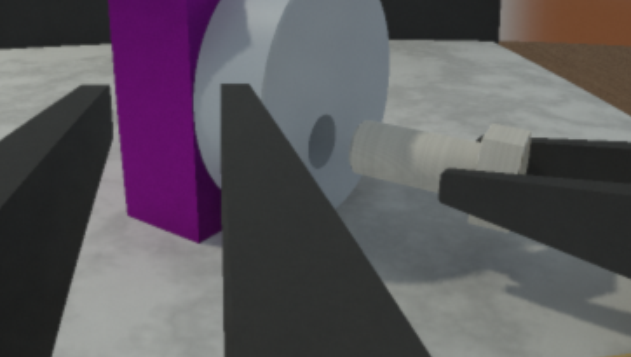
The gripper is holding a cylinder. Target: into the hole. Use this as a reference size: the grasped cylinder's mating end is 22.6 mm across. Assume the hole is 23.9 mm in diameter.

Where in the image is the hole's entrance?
(322, 141)

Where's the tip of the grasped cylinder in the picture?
(357, 145)

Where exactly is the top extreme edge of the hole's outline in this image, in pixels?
(328, 114)

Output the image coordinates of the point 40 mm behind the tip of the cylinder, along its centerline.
(450, 165)

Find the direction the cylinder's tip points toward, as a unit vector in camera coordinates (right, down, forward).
[-0.81, -0.19, 0.56]

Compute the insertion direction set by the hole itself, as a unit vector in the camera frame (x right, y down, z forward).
[-0.77, -0.17, 0.62]

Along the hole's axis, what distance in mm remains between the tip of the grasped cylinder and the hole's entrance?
17 mm

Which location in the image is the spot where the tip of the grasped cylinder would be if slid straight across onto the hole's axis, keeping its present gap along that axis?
(358, 149)

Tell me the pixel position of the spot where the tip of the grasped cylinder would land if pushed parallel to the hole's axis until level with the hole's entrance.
(322, 138)

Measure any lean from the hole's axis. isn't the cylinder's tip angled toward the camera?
yes

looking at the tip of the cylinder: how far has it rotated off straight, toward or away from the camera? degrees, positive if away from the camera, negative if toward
-4°
